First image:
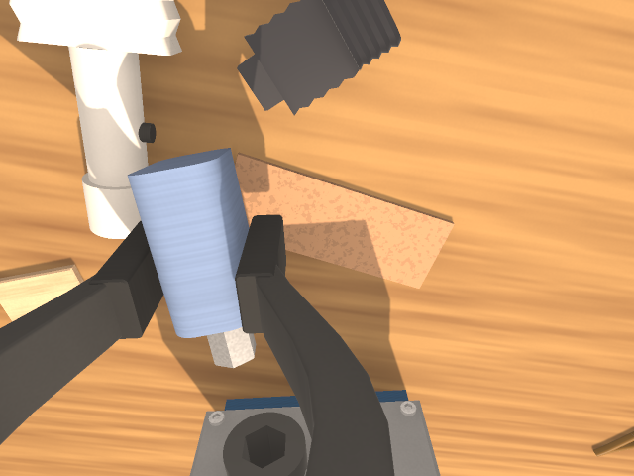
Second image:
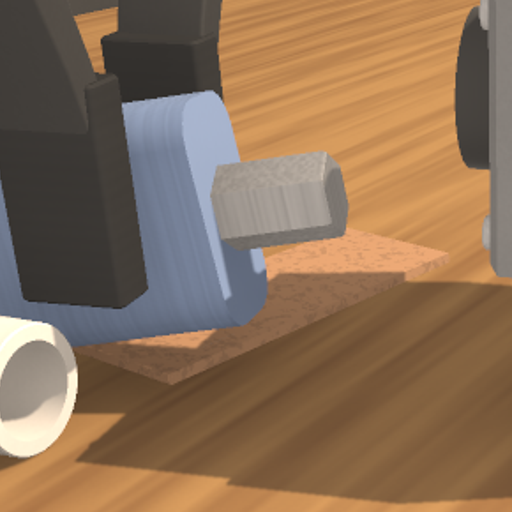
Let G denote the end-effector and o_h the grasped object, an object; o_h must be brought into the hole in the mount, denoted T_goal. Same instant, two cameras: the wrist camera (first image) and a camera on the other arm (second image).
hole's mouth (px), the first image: (264, 445)
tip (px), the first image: (236, 355)
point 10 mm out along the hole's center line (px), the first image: (260, 425)
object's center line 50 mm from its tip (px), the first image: (199, 214)
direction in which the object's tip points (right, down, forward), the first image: [0.17, 0.94, 0.30]
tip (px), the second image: (336, 193)
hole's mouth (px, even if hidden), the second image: (475, 88)
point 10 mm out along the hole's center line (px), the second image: (418, 84)
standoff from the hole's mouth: 22.9 mm
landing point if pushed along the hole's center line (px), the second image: (464, 203)
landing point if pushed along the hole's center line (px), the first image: (245, 403)
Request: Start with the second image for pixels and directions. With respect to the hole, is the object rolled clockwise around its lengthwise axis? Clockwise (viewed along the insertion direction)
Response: no
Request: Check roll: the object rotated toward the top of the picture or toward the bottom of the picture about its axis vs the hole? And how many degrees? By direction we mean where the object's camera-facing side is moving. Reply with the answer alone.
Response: up, 4 degrees
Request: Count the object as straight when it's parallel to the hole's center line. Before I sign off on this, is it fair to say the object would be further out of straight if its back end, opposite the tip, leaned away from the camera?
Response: No
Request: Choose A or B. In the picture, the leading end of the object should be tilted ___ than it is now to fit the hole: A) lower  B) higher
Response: A
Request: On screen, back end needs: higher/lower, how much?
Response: Higher, 12°
